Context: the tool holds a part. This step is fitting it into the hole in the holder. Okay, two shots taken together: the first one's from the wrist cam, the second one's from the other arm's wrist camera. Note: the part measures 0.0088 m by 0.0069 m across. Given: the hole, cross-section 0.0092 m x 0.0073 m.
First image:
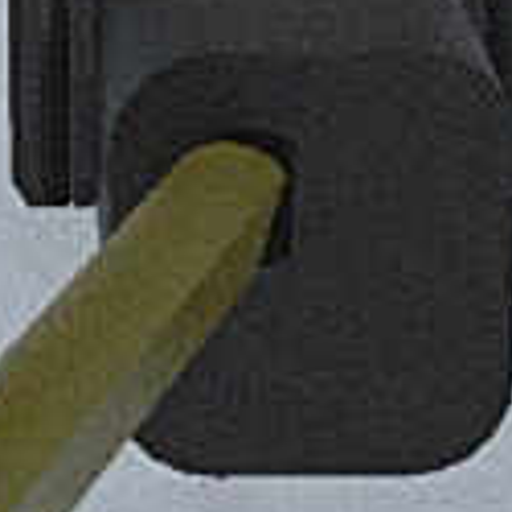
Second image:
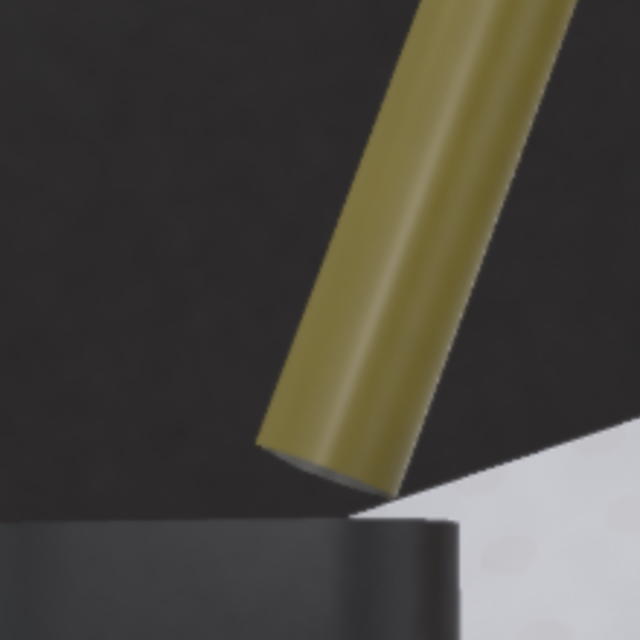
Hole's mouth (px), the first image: (248, 200)
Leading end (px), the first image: (231, 210)
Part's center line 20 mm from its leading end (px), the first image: (128, 335)
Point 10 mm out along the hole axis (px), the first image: (261, 259)
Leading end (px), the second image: (319, 470)
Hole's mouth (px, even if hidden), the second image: (296, 527)
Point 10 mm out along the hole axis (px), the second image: (295, 344)
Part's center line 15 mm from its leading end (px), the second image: (413, 215)
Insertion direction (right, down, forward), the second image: [0.01, 0.99, -0.12]
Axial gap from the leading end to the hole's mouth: 3 mm
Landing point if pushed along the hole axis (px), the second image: (319, 526)
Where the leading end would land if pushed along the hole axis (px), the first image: (228, 193)
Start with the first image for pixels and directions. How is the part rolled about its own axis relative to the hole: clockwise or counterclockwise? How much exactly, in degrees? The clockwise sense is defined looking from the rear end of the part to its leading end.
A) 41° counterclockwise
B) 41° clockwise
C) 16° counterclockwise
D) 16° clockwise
D
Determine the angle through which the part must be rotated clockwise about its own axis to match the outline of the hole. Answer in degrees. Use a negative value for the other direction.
-16
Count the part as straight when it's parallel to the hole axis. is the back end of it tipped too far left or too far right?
left
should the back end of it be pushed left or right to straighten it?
right
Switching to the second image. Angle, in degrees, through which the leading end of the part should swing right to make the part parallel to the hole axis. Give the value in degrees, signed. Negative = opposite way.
21
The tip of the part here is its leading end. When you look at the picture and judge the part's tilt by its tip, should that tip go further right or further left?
The tip should go further right.
